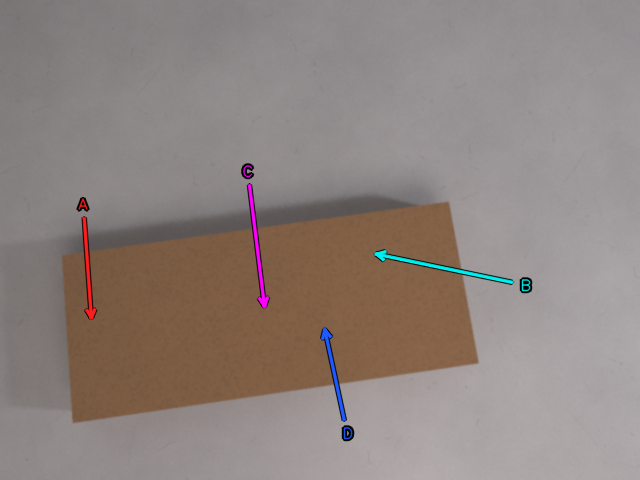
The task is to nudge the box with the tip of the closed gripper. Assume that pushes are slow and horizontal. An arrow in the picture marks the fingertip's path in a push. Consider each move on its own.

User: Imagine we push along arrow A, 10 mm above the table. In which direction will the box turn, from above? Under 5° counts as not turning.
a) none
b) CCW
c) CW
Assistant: b

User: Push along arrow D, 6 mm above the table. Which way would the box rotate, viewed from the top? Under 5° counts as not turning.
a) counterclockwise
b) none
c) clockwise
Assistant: a
